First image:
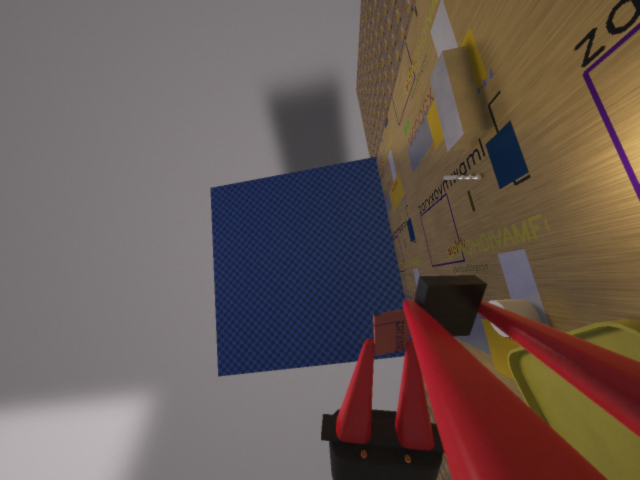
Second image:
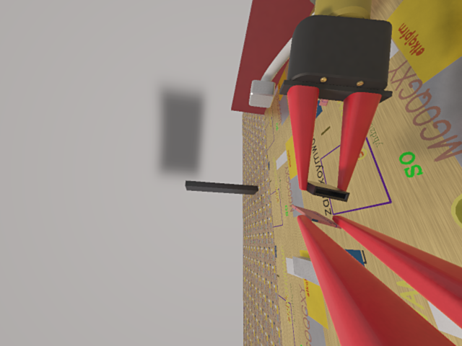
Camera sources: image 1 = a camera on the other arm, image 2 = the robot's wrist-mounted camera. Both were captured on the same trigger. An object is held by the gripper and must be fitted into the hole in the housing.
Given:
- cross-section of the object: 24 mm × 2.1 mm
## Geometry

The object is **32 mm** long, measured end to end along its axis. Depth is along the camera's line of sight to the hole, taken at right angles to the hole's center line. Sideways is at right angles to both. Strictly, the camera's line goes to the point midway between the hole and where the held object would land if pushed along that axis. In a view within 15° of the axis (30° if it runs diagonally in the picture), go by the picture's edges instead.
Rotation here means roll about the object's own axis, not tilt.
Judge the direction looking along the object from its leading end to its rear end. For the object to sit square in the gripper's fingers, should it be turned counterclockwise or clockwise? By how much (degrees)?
clockwise, 15.9 deg
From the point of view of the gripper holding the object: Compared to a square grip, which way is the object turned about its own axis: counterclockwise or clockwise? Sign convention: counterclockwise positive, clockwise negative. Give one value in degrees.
-15.9
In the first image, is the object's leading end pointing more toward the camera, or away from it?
toward
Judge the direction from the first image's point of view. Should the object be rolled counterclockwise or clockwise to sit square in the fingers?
clockwise
